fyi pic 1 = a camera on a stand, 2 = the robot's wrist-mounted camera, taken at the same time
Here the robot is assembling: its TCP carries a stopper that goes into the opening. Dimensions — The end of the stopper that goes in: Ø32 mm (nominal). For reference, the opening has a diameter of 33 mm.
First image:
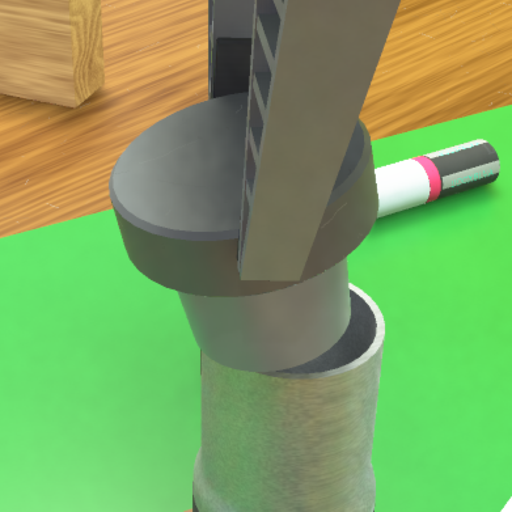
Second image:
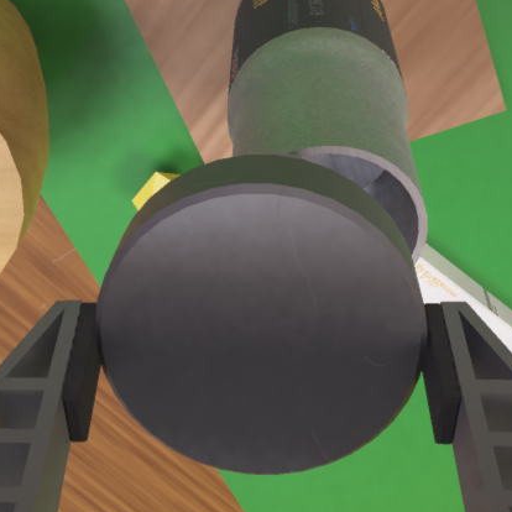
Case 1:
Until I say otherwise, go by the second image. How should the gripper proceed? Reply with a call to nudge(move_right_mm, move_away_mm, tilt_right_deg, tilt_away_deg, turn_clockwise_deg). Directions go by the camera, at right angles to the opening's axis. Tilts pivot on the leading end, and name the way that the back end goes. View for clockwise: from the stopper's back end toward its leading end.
nudge(10.1, 6.5, 1, 12, 0)
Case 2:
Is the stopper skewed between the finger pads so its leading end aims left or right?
right
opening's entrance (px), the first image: (291, 319)
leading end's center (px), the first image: (270, 316)
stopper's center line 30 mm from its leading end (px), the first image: (241, 185)
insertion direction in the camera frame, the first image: [0.05, 0.86, 0.52]
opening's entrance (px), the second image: (326, 232)
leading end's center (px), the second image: (268, 234)
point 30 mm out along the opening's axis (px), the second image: (335, 344)
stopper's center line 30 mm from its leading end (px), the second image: (260, 320)
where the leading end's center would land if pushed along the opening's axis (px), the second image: (268, 204)
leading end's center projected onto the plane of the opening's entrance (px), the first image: (268, 354)
